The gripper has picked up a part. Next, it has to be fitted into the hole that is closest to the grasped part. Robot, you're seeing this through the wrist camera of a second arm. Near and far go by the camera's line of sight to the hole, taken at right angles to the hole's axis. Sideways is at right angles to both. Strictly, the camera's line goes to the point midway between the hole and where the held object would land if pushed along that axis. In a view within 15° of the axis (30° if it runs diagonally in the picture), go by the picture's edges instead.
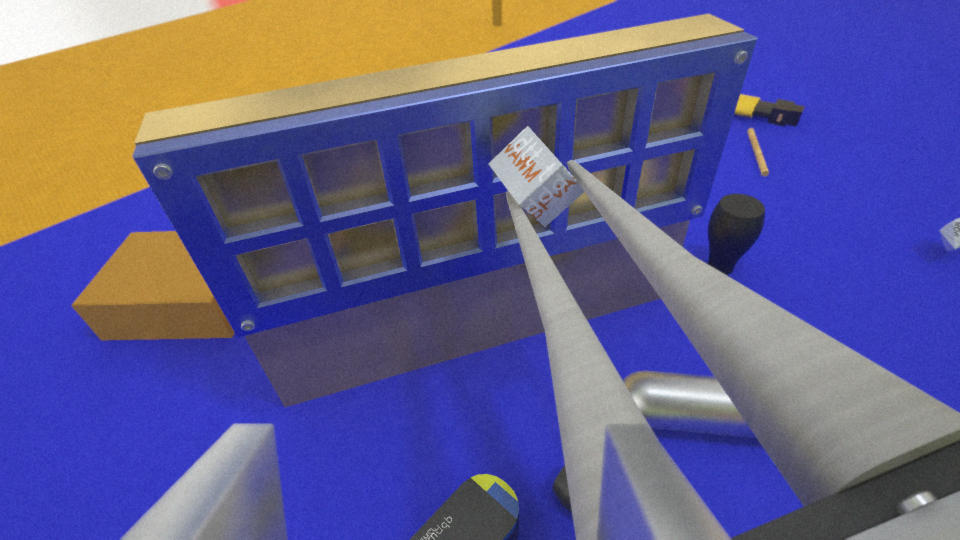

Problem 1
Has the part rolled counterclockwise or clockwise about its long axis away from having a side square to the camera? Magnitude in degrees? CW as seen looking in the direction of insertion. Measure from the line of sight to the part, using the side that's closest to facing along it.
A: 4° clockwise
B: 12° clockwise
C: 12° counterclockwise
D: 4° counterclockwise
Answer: D

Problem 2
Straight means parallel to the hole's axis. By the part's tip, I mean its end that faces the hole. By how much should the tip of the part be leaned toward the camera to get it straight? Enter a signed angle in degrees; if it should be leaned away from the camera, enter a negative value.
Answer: -9°

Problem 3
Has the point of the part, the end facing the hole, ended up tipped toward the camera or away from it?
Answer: Toward the camera

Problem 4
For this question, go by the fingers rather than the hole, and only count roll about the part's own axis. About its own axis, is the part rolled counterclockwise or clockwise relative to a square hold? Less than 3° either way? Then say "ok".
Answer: Counterclockwise

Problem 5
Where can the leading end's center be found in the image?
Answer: (520, 157)

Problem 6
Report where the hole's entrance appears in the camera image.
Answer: (526, 143)

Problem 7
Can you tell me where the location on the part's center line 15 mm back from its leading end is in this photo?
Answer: (542, 184)

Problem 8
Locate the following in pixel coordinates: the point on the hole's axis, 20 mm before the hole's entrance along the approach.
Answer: (549, 173)

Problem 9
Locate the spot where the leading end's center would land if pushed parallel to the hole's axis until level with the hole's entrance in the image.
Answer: (512, 146)
